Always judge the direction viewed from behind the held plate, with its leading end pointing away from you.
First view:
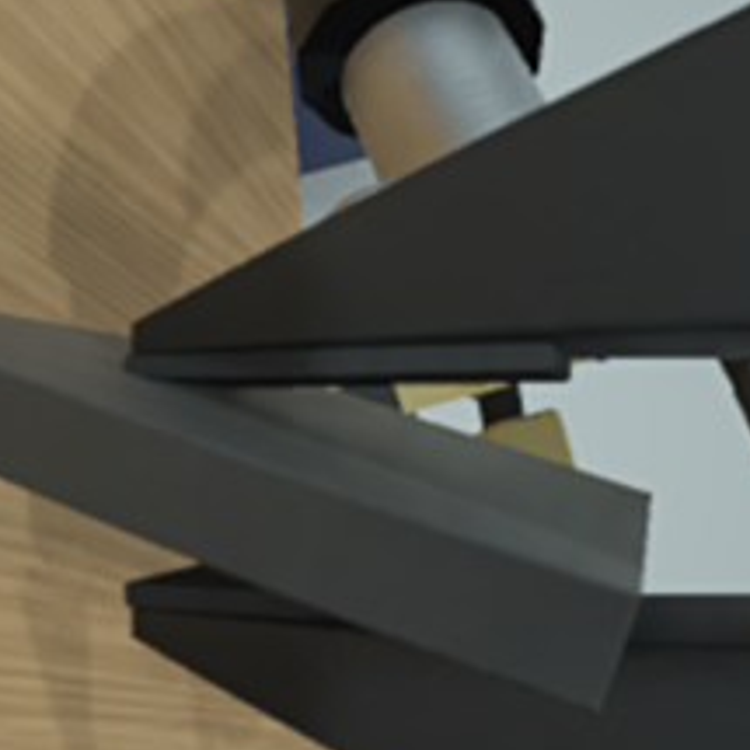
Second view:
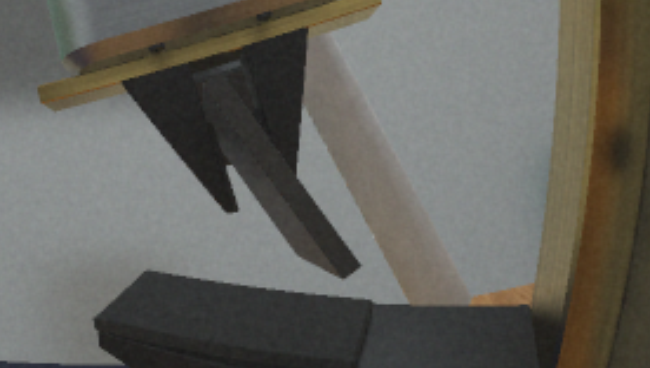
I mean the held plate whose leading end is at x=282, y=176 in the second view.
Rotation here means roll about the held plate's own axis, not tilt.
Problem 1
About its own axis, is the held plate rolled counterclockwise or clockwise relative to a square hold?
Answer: clockwise

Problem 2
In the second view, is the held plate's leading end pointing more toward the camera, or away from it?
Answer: toward
